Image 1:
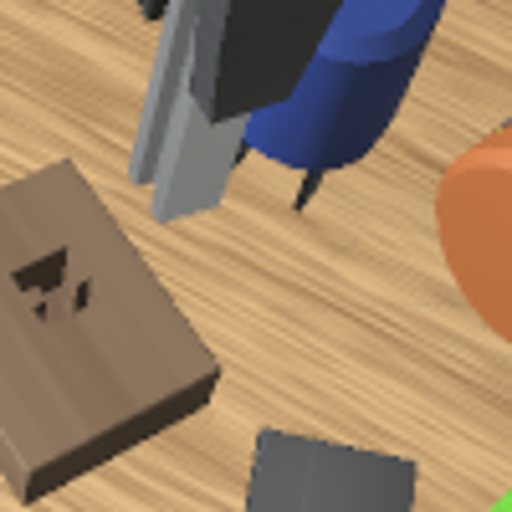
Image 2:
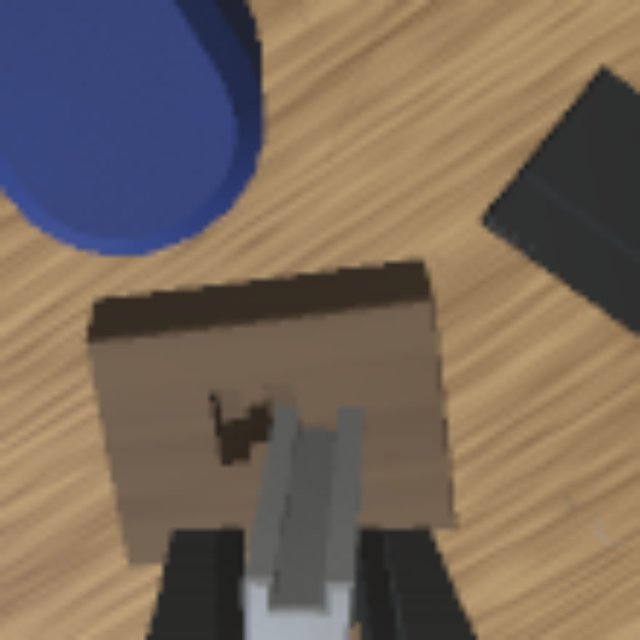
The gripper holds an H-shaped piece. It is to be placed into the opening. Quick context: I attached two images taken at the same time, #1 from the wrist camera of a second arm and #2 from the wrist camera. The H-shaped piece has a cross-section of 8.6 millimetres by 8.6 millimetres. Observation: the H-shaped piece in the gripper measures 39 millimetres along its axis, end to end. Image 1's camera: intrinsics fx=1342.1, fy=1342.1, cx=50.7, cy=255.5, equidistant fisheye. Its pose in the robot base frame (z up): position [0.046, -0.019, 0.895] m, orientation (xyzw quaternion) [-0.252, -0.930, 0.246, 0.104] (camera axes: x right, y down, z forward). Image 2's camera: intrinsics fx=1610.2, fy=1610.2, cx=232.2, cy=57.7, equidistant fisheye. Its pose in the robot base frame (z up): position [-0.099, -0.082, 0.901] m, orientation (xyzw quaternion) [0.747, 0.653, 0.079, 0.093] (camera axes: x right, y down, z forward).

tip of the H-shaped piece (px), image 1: [172, 192]
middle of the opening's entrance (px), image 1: [57, 285]
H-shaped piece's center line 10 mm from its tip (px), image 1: [188, 137]
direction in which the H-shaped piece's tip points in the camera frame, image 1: [-0.12, 0.61, 0.79]
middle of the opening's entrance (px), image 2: [256, 424]
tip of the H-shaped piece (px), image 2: [318, 445]
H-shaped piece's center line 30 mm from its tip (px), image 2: [302, 581]
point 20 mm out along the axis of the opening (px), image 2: [258, 509]
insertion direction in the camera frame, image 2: [0.00, -0.24, 0.97]
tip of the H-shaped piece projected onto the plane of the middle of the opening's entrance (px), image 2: [308, 339]
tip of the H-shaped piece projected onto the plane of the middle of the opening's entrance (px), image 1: [145, 294]
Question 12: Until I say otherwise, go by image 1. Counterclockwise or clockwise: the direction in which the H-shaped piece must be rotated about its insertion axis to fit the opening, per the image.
counterclockwise
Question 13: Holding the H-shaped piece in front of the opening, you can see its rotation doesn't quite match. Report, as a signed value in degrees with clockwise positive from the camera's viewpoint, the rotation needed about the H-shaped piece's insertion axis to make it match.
-8 degrees
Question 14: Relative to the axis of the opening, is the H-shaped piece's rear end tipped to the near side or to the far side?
far side
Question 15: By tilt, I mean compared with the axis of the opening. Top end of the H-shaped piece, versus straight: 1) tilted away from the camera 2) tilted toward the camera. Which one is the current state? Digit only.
1
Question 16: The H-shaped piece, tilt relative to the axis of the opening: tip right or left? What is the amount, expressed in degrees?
left, 1°
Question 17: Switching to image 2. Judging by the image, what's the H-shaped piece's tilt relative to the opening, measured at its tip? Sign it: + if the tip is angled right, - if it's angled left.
5°
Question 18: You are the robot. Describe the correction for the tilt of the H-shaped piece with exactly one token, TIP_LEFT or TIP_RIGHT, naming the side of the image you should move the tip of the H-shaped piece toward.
TIP_LEFT
